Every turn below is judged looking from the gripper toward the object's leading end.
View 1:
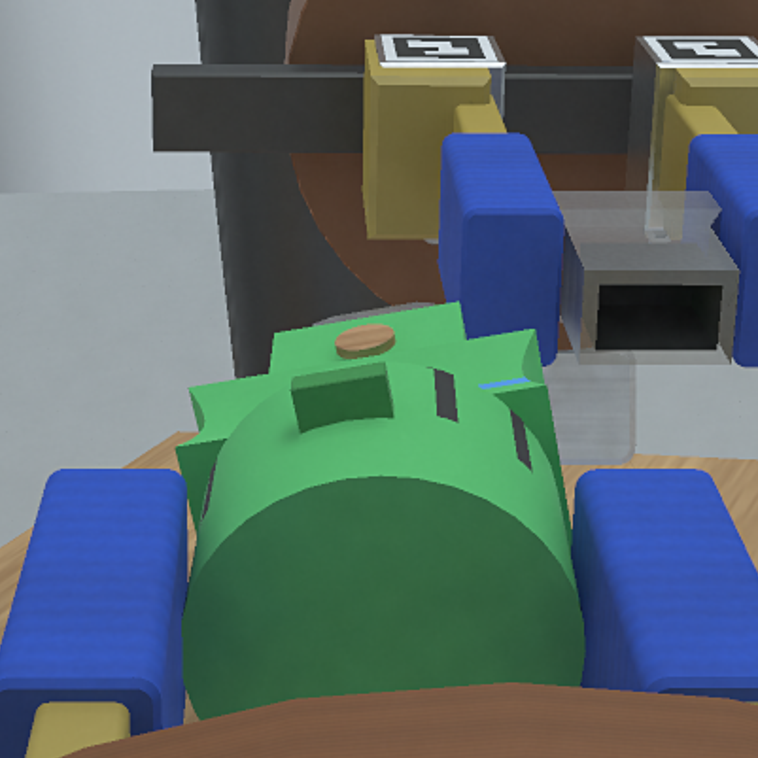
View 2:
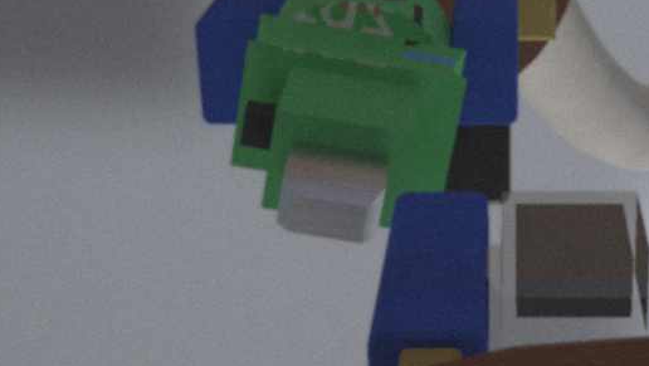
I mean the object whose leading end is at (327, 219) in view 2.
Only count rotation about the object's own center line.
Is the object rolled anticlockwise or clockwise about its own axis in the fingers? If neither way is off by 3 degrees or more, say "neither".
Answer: anticlockwise

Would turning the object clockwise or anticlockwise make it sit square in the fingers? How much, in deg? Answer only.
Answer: clockwise, 12 degrees
